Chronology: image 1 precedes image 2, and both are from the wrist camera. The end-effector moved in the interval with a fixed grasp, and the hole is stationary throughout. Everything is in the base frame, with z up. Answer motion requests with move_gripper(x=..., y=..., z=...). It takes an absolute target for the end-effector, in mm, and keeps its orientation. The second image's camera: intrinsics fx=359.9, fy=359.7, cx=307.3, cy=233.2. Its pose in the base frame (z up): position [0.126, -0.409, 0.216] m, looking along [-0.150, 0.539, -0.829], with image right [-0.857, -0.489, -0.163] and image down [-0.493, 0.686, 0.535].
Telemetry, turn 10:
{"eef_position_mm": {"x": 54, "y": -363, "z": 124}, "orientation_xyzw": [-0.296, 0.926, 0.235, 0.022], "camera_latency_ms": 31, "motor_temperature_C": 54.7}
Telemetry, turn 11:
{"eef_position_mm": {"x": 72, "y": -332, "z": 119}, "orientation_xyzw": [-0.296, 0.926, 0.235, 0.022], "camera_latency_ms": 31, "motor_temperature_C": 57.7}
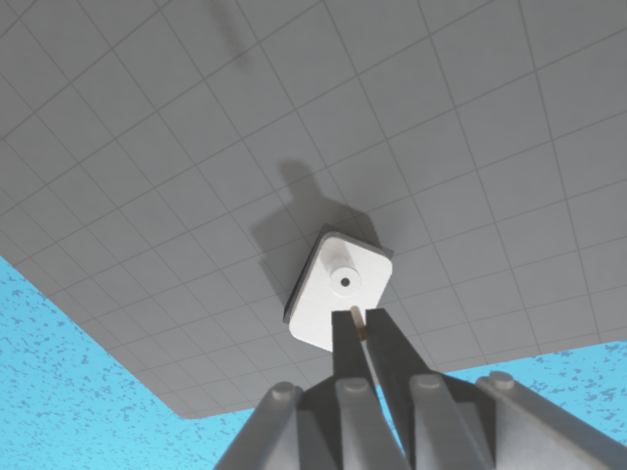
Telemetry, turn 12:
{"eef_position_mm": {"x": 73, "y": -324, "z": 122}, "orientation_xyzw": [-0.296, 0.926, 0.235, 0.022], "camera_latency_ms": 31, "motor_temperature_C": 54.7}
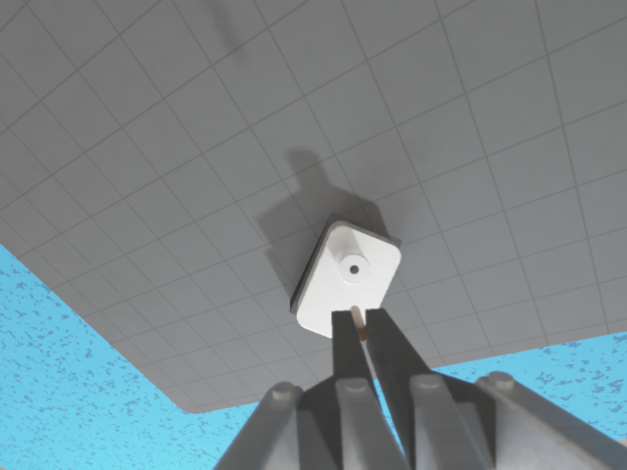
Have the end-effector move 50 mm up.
move_gripper(x=73, y=-324, z=172)
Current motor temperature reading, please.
54.7 C
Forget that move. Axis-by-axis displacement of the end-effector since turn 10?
{"x": 19, "y": 39, "z": -2}
